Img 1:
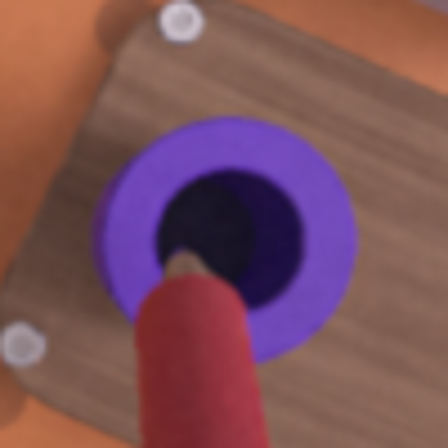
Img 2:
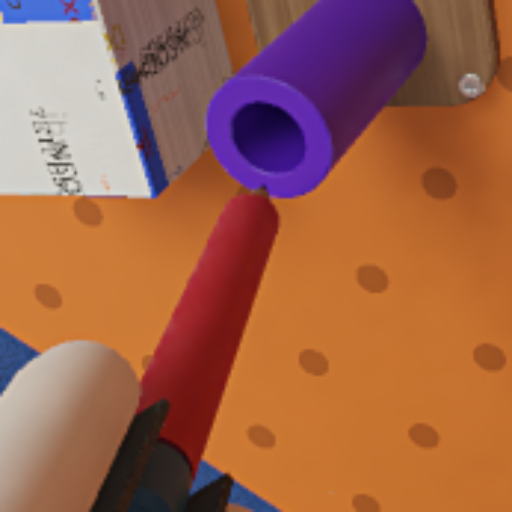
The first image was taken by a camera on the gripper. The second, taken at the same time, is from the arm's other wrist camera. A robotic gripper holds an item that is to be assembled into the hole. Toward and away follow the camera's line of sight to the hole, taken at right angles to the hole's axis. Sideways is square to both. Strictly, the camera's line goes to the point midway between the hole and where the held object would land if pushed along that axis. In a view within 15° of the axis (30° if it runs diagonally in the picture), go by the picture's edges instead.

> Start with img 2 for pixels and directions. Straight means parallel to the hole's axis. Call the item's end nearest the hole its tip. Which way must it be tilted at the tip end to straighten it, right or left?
right

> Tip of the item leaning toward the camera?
No

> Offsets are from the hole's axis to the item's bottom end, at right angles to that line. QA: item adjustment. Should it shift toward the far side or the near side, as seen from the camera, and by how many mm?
Near side, 0.7 mm

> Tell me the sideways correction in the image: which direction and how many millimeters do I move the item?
Left, 5.0 mm

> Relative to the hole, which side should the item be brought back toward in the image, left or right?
Left
